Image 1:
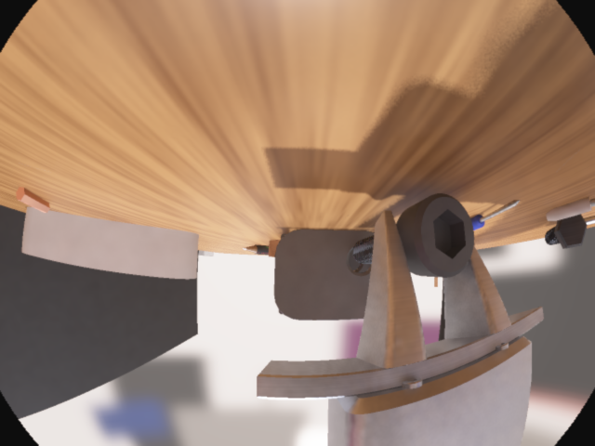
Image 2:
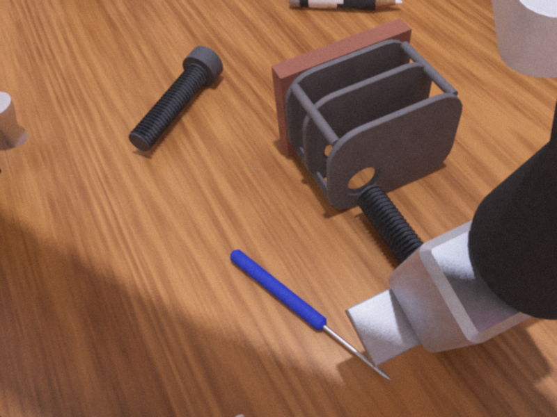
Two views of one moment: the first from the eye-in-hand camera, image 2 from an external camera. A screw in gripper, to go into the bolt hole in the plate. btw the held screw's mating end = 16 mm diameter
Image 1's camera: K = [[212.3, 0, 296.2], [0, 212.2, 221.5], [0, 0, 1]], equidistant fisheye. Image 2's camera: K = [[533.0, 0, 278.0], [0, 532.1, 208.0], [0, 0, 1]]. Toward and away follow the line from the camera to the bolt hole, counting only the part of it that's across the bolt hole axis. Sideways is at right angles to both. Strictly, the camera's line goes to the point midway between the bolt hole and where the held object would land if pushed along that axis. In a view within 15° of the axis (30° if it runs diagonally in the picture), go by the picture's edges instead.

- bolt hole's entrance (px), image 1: (361, 260)
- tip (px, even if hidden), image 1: (363, 251)
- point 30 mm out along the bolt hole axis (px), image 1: (378, 259)
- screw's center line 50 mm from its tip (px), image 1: (399, 245)
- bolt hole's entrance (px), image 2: (363, 181)
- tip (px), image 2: (368, 194)
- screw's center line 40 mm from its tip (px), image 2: (409, 250)
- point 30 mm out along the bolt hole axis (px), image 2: (394, 222)
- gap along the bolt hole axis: 5.2 mm
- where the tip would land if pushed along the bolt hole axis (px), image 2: (363, 187)
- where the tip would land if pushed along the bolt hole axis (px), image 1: (361, 252)

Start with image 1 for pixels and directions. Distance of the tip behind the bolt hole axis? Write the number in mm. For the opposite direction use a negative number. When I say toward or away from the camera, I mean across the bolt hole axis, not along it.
0.5
